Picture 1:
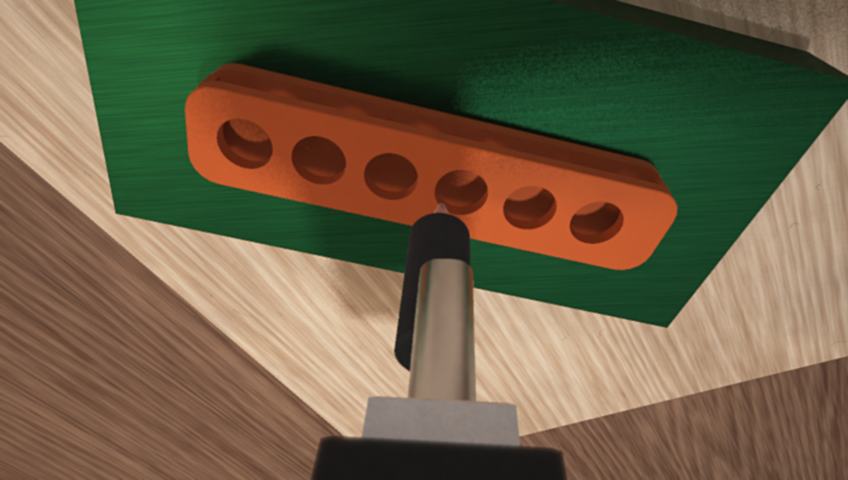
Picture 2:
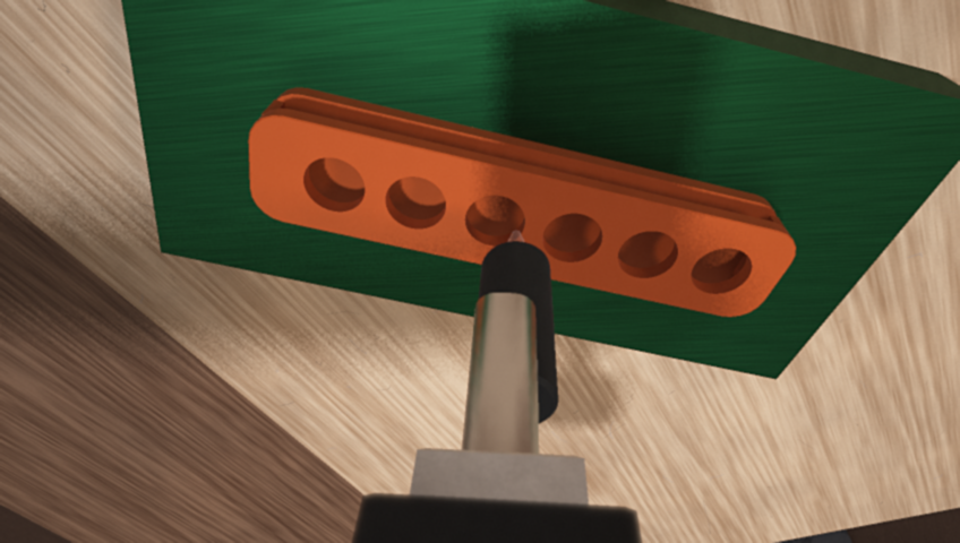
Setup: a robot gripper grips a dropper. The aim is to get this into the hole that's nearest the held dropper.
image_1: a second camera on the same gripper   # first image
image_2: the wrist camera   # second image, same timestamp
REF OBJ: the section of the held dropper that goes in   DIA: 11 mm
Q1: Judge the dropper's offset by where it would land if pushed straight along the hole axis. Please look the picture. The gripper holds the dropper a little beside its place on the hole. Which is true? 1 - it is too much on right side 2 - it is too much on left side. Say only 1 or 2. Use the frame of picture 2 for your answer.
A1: 1
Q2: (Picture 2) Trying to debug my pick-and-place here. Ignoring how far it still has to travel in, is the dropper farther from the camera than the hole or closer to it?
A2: Closer
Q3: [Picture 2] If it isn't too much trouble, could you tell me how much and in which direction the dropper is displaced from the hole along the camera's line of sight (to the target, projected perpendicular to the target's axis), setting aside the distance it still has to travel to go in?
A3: 1 mm toward the camera
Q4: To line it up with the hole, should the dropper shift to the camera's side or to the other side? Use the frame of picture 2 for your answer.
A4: the other side
